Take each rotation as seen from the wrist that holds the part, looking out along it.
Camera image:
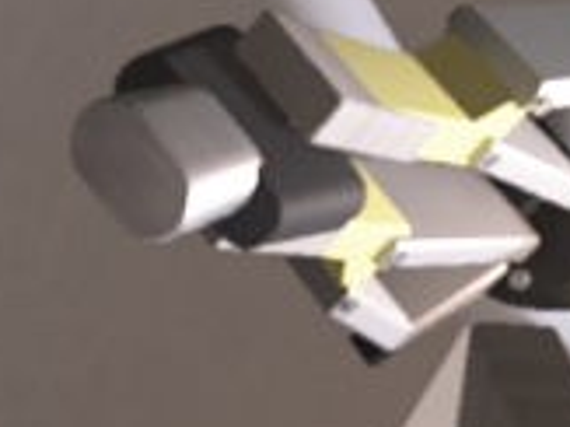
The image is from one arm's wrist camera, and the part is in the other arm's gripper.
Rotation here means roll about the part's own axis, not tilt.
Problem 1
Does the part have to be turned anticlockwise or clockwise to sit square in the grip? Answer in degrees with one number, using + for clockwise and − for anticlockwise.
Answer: 6
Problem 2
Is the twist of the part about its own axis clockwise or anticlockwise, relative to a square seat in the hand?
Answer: Anticlockwise
